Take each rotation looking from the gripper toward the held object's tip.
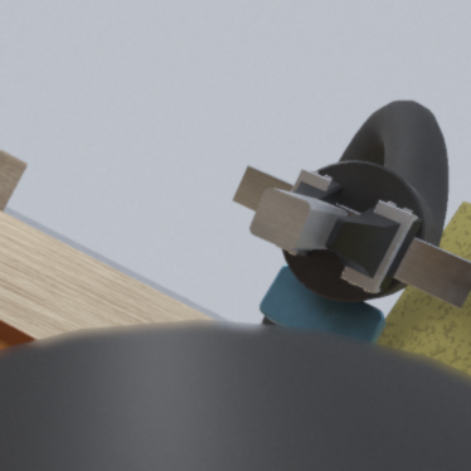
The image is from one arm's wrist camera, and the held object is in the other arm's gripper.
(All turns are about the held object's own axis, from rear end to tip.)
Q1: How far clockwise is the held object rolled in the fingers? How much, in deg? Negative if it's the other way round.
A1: 2
